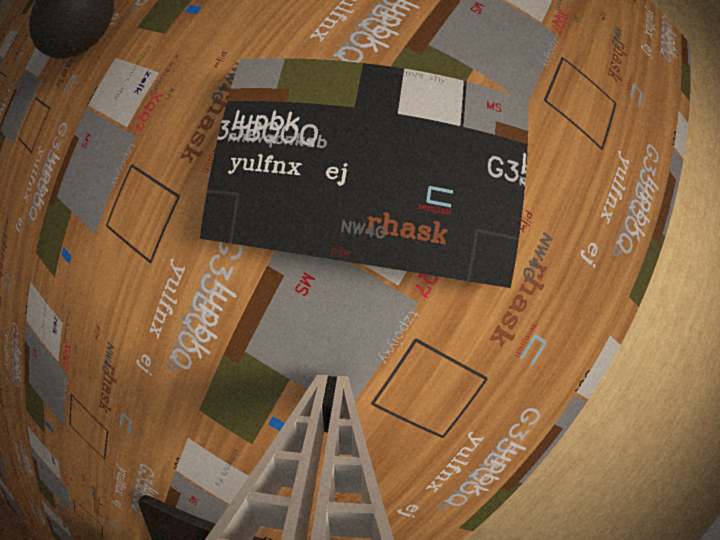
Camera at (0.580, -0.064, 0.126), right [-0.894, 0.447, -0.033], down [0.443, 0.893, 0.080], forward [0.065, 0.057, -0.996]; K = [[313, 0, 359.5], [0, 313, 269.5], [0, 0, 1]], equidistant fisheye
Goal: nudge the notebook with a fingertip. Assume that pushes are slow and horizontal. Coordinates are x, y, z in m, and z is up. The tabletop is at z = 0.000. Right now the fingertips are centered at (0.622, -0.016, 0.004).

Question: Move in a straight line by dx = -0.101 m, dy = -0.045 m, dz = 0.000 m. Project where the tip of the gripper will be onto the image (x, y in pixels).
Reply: (500, 188)

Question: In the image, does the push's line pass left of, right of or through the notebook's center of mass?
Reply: Right of it

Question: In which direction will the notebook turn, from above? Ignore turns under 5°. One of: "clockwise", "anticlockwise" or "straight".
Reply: anticlockwise

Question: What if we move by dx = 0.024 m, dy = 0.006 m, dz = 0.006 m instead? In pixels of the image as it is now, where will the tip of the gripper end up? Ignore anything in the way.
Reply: (291, 425)
